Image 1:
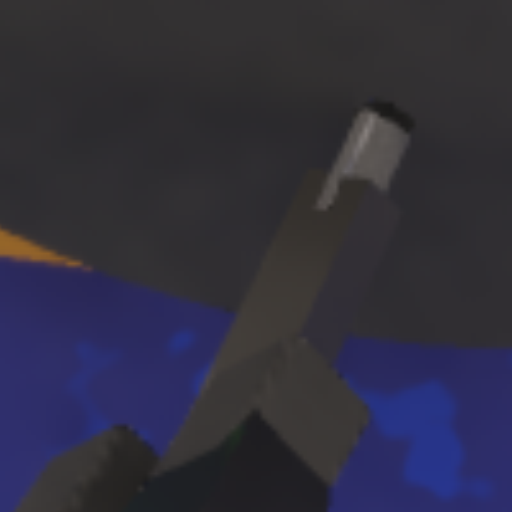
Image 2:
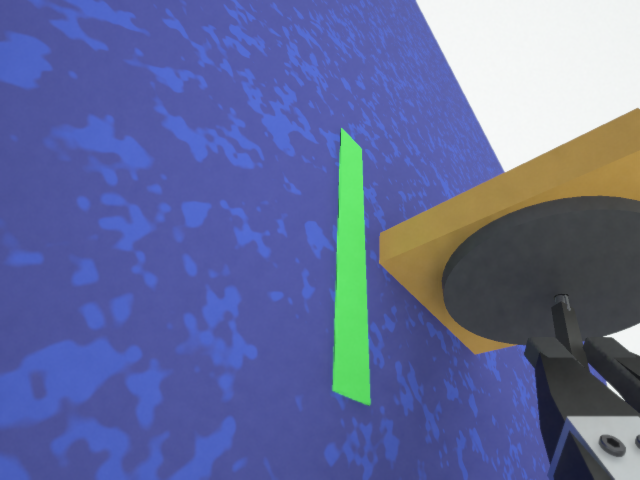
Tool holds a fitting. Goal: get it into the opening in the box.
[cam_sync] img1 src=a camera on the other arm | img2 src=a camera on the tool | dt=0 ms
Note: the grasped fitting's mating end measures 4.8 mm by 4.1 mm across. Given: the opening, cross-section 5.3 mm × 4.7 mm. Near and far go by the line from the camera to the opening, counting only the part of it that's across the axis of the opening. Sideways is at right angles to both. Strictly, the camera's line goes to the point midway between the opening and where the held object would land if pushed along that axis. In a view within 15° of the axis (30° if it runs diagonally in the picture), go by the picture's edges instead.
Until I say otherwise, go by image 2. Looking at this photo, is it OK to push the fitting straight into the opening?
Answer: No. Swing the fitting's rear end 7° right and 13° farther from the camera, pivoting on its tip. Turn it 27° clockwise, as seen from its rear end. Then push it straight in.
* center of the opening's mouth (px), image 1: (384, 119)
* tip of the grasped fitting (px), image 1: (384, 127)
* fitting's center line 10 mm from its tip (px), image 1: (328, 248)
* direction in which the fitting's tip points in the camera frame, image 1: [0.37, -0.80, 0.48]
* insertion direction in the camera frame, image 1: [0.14, -0.80, 0.59]
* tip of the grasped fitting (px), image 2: (560, 298)
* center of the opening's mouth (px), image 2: (559, 297)
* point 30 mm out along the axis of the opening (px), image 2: (589, 368)
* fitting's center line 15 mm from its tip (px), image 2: (566, 327)
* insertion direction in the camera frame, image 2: [0.13, -0.71, 0.69]
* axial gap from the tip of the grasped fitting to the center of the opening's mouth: 0.6 mm
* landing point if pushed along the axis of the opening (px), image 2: (560, 297)
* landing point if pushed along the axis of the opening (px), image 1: (386, 120)
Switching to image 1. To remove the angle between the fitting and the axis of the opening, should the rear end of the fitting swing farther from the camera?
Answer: no
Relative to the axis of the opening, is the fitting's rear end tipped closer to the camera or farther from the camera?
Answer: farther
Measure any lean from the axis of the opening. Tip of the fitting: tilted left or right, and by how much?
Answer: Right by 13°
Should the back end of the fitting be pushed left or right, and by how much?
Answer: Right, 13°
